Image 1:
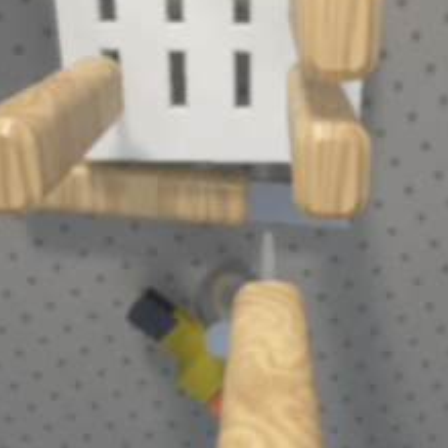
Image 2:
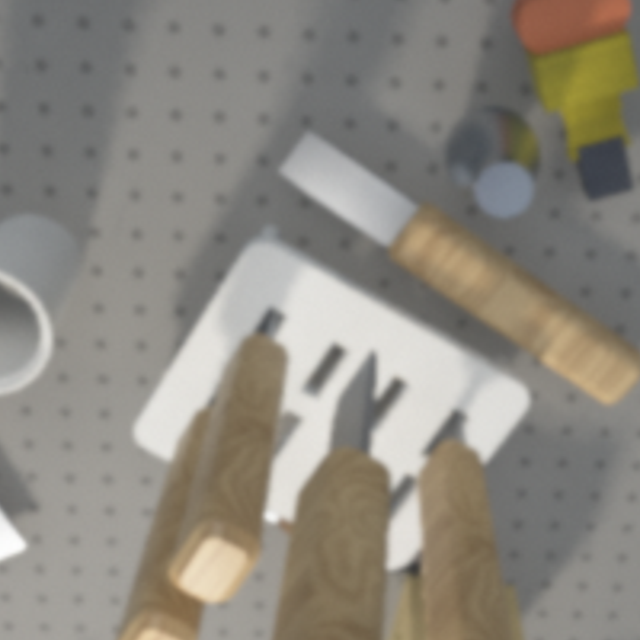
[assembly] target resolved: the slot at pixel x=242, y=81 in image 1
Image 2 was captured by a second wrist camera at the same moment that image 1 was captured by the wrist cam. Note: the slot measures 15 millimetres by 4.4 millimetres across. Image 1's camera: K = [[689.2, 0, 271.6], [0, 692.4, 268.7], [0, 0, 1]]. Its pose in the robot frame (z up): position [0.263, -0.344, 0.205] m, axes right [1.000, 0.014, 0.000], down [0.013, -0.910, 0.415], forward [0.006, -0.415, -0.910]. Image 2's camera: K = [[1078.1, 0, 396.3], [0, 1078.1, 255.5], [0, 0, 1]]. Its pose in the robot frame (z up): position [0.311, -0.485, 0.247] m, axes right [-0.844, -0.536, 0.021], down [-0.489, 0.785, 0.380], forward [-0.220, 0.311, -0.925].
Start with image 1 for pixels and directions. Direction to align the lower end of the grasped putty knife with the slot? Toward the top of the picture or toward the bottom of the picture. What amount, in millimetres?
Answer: 28.1 mm up

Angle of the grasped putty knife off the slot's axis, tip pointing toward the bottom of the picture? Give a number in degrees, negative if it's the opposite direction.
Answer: 5

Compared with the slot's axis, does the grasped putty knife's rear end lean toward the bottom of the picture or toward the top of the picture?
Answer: up

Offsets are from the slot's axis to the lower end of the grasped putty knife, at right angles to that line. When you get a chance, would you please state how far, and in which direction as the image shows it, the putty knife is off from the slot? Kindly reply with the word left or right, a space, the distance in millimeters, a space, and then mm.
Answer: right 7.0 mm

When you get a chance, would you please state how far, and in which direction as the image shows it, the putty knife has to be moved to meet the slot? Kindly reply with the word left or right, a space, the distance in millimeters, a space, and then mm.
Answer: left 7.0 mm
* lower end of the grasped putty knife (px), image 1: [268, 259]
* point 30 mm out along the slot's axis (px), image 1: [237, 104]
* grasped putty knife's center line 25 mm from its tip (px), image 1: [268, 305]
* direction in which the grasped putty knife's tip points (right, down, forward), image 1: [-0.01, -0.34, 0.94]
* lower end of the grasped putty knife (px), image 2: [357, 374]
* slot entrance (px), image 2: [325, 370]
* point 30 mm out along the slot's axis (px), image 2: [319, 438]
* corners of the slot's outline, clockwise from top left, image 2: [333, 342], [349, 351], [316, 398], [301, 389]
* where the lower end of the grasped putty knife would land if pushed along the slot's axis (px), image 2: [360, 263]
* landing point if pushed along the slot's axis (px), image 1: [269, 184]

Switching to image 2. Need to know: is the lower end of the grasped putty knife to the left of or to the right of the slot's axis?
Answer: right

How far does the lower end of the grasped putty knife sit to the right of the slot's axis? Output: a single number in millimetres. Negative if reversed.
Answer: 6.7
